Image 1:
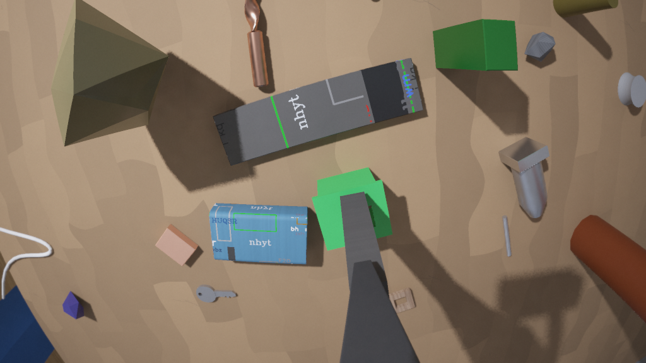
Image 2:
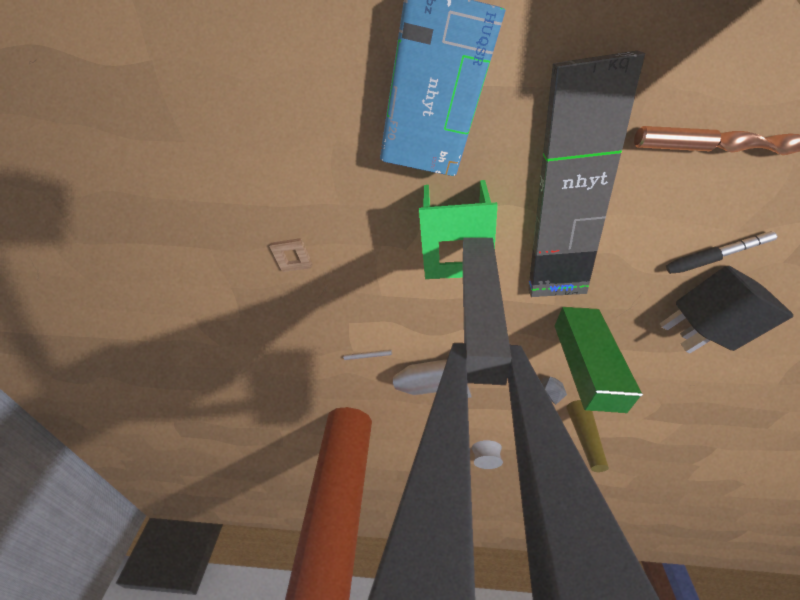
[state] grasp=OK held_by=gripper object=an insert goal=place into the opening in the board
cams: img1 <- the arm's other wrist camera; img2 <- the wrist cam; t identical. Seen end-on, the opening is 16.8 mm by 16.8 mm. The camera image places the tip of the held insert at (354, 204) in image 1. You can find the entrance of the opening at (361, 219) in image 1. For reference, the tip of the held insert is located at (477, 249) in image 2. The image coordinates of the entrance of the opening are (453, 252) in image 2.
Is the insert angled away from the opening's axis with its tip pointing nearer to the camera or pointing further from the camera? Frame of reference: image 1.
nearer
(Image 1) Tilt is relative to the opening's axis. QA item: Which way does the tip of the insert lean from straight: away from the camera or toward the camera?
The tip leans 3° toward the camera.
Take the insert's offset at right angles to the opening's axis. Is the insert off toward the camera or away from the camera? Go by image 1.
toward the camera
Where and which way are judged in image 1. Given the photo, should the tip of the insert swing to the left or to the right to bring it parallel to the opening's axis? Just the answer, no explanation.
left
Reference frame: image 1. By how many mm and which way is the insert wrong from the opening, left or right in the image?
2.3 mm left
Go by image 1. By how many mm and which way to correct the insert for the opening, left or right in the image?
2.3 mm right
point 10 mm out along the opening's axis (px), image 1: (363, 225)
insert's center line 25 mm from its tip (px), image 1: (357, 223)
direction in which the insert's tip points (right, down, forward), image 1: [0.00, -0.39, 0.92]
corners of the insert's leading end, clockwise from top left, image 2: (463, 237), (492, 237), (490, 261), (462, 261)
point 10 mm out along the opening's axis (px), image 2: (454, 262)
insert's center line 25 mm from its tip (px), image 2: (479, 274)
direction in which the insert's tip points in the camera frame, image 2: [0.13, -0.62, 0.77]
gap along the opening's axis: 2.8 mm
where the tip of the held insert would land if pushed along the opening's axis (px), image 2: (476, 247)
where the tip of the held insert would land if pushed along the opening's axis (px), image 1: (353, 202)
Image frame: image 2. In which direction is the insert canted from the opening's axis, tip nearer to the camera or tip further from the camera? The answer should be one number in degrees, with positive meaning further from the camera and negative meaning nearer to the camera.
3
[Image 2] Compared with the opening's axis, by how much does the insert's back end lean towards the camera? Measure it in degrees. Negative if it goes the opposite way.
3
